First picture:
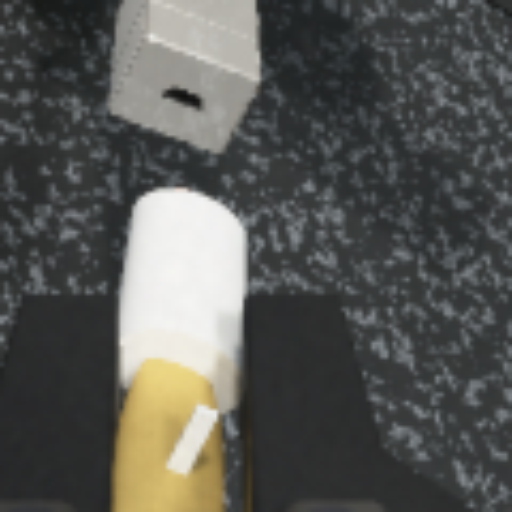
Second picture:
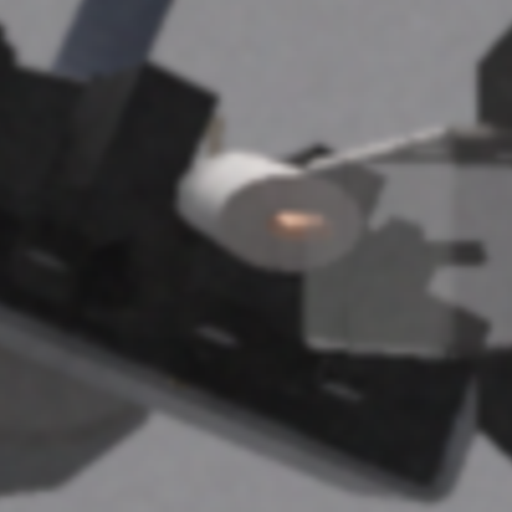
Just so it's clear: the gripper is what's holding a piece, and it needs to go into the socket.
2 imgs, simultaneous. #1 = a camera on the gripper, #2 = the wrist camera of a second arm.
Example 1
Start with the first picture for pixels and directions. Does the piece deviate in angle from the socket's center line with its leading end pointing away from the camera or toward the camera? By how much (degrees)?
away, 9 degrees

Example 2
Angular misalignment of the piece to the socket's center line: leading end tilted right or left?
right

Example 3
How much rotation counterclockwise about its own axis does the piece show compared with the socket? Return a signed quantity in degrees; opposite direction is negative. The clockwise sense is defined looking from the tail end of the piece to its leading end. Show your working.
Across its leading end, its midline runs from (175, 190) to (208, 203)
Matched to the socket, that would run from (175, 190) to (208, 203)
So it's rolled about 0°
Final answer: 0
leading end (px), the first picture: (191, 196)
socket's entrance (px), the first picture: (184, 97)
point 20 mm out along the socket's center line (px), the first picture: (182, 199)
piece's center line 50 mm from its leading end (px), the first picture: (168, 489)
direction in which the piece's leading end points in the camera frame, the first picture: [0.04, -0.52, 0.85]
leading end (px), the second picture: (308, 230)
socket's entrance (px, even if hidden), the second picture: (413, 255)
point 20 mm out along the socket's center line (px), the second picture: (319, 262)
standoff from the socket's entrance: 22.9 mm
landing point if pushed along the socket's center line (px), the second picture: (413, 216)
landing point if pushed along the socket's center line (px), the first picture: (192, 80)

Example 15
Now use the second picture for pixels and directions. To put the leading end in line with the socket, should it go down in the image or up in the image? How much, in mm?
down, 2.4 mm

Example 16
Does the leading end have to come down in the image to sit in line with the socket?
yes
